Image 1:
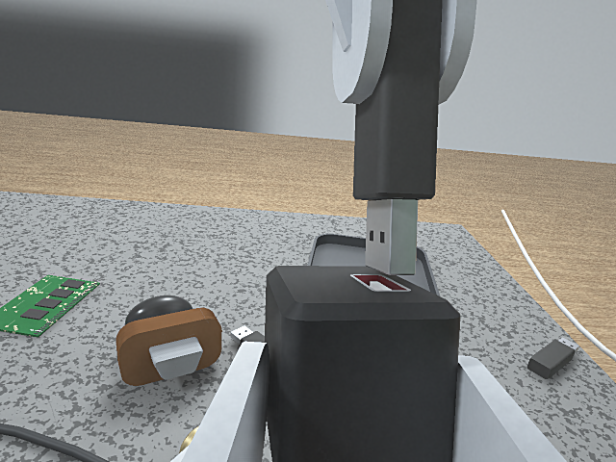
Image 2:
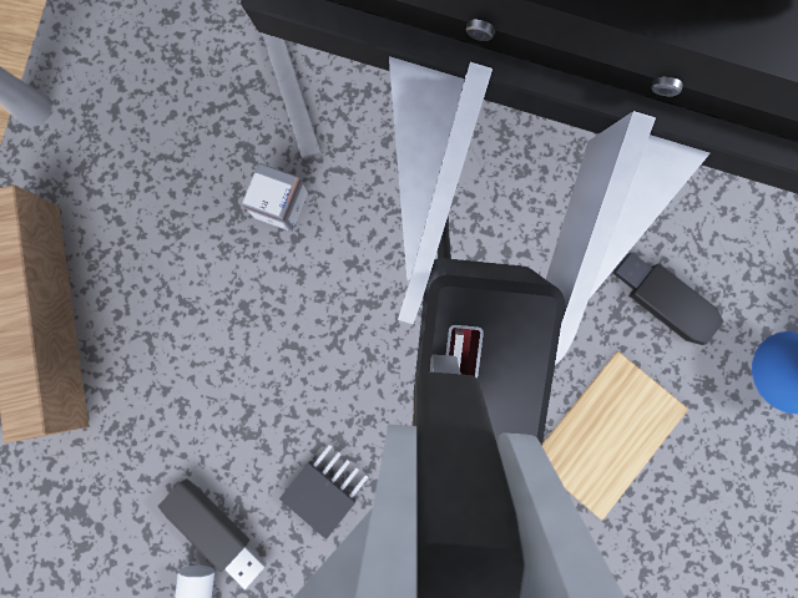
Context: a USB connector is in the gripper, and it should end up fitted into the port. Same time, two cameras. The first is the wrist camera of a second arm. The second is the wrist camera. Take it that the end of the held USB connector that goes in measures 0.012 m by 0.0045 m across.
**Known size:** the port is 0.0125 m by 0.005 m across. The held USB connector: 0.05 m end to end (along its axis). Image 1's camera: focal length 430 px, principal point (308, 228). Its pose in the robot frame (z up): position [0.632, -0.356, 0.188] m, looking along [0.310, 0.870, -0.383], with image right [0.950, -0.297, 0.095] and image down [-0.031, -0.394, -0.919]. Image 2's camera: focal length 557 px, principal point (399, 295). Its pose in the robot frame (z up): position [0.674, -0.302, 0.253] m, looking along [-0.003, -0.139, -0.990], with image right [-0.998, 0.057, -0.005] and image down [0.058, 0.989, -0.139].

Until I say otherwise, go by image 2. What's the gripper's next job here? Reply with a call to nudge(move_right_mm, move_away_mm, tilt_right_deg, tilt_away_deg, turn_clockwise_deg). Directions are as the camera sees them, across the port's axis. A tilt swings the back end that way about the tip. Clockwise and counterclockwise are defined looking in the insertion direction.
nudge(4.4, -3.3, 1, -2, 1)
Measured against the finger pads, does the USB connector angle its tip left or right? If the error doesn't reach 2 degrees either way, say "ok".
ok
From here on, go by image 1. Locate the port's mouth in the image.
(378, 282)
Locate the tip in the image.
(388, 270)
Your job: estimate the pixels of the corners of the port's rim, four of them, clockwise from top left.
(352, 275), (380, 275), (408, 290), (375, 290)
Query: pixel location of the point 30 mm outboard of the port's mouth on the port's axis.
(386, 88)
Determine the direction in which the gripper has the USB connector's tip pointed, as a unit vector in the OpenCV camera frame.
[-0.03, 1.00, 0.03]
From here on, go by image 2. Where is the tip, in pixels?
(441, 387)
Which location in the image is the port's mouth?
(462, 363)
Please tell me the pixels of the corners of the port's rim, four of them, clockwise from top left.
(452, 327), (480, 330), (472, 398), (444, 395)
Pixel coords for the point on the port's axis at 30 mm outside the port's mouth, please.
(482, 440)
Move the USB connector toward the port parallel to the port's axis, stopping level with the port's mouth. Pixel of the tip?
(440, 385)
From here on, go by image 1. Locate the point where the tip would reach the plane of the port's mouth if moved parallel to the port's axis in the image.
(388, 277)
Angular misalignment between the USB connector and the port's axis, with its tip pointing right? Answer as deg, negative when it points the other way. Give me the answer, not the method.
0.6
